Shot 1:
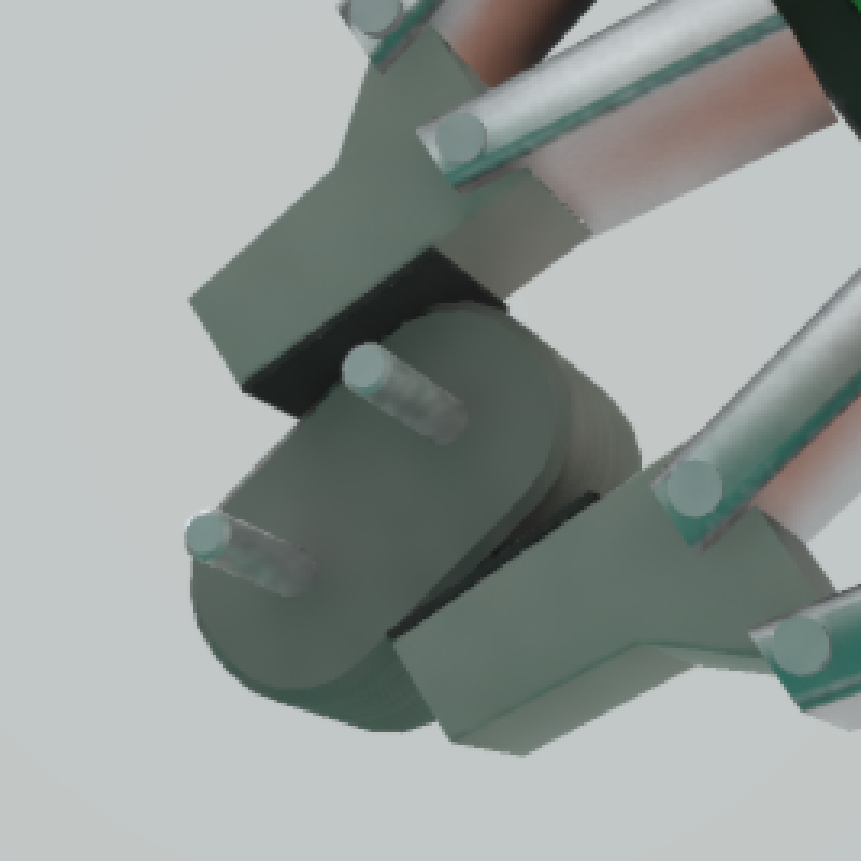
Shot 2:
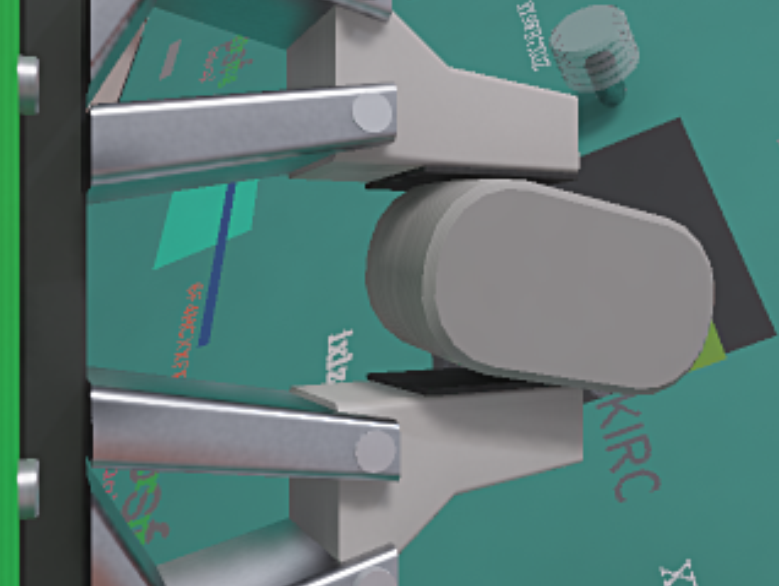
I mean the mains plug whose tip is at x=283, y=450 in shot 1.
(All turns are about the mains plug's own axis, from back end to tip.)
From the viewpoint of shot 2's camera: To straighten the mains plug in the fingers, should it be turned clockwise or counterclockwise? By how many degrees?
counterclockwise, 11°
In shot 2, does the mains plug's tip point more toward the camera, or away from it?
away
